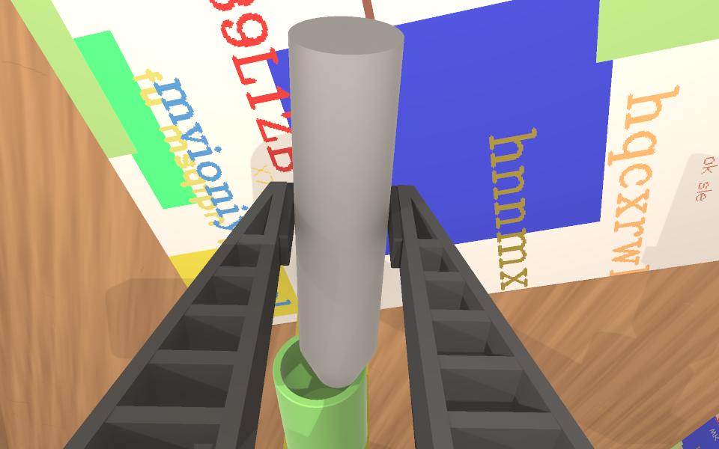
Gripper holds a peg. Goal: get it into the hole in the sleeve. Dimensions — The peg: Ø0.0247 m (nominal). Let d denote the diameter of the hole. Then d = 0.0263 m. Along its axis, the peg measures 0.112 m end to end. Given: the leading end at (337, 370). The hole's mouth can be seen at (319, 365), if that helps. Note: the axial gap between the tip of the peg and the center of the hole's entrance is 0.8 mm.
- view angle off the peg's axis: 38.4 degrees
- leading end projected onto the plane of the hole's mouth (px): (337, 372)

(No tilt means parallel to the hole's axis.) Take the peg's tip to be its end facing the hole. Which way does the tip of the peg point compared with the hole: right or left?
Left

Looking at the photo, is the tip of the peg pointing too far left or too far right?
It's pointing too far left.

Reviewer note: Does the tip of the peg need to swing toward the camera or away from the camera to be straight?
The tip needs to swing 3.5° away from the camera.

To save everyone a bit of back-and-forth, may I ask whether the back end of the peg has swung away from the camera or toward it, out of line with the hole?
Away

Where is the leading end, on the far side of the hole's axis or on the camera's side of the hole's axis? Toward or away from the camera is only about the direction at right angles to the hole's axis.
camera's side

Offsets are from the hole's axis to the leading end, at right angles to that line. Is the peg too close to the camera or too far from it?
Too close
